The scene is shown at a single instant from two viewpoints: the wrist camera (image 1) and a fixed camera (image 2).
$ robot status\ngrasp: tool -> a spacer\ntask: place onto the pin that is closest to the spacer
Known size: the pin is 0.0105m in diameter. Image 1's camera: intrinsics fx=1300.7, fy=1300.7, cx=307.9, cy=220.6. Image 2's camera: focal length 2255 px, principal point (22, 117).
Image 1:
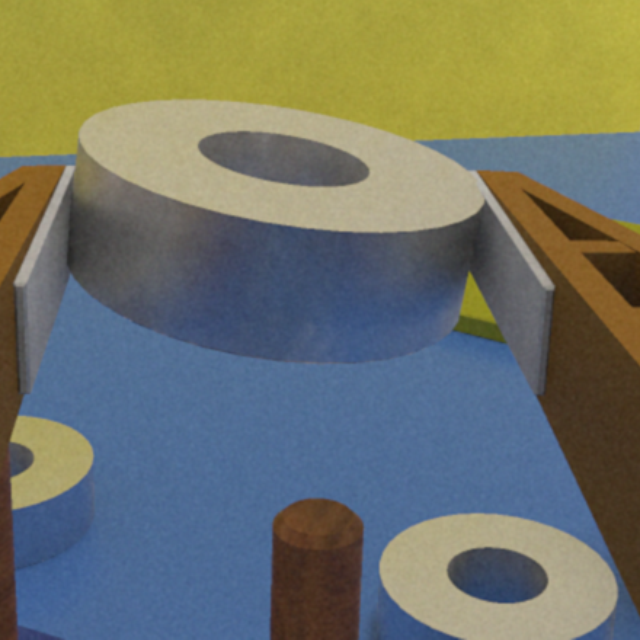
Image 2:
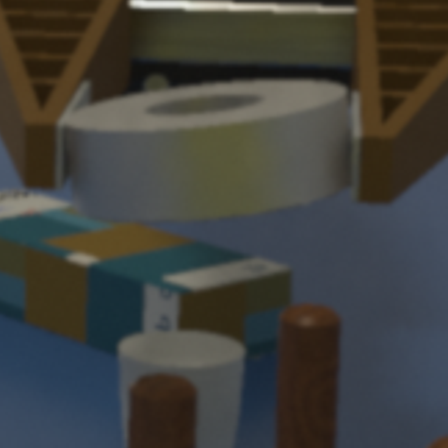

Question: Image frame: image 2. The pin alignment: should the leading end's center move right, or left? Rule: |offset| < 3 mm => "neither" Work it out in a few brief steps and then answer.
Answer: Leading end at (213, 192), pin at (163, 381)
Gap along the axis ≈ 29.2 mm
Pushed straight on, it lands at (207, 382)
Its miss has a component of 44.5 px right
Scale that way ≈ 6.64 px/mm
Offset = 44.5 / 6.64 = 6.7 mm
Answer: left

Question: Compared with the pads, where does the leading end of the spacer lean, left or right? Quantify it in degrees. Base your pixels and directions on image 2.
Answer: 8° right

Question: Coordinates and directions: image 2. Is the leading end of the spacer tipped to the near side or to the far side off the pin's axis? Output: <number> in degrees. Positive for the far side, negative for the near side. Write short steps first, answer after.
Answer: Leading end at (213, 192)
10 mm back along its center line: (206, 126)
If it were straight, that would be at (215, 126)
The difference has a component of 0.5 px to the far side
At about 1.31 px/mm, that's 0.5 / 1.31 = 0.4 mm
Its rear end leans asin(0.4 / 10) = 2° that way, so its leading end points to the near side
Answer: -2

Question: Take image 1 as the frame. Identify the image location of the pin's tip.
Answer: (318, 516)

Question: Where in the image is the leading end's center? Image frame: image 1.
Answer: (264, 275)

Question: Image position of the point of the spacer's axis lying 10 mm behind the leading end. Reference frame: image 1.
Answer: (279, 187)

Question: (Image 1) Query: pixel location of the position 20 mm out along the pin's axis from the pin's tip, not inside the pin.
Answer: (324, 353)

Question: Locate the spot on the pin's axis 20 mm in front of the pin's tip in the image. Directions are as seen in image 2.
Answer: (166, 252)

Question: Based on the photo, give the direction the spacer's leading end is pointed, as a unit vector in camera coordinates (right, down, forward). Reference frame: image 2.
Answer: [0.11, 0.98, 0.14]

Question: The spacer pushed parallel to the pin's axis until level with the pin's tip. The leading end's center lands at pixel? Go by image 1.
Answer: (259, 518)

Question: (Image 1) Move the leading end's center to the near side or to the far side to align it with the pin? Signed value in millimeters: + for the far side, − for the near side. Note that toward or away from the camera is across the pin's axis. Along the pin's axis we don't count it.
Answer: 0.9

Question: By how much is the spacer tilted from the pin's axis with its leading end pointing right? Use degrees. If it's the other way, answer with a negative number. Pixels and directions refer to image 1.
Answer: -8
